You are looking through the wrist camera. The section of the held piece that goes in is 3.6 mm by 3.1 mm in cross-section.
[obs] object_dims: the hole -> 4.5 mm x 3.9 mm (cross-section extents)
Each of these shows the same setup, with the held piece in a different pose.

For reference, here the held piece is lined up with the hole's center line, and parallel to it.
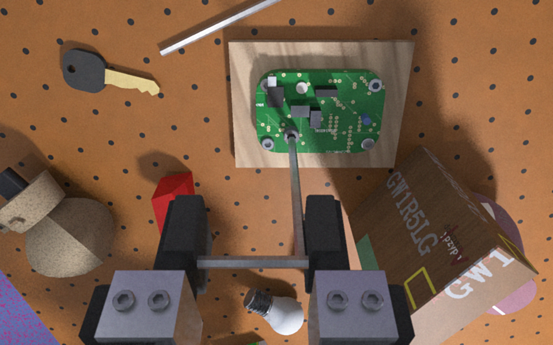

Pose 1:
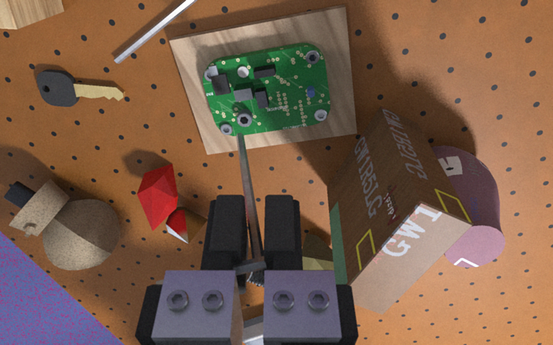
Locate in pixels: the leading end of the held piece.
(239, 135)

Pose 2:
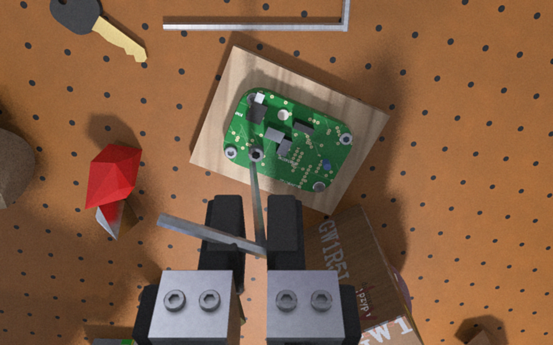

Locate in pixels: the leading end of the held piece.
(252, 164)

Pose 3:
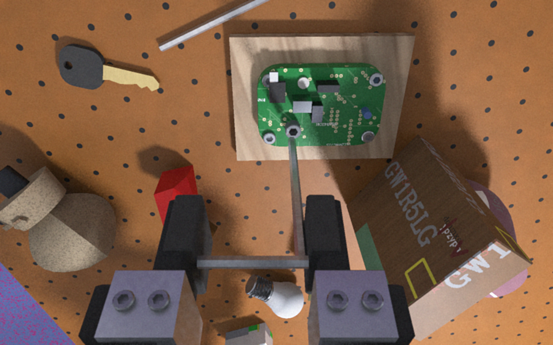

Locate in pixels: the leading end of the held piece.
(291, 139)

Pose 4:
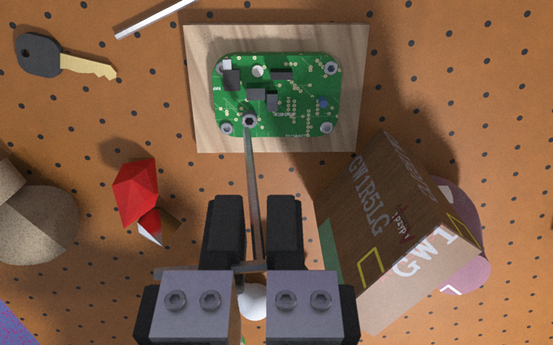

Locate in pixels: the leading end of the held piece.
(246, 129)
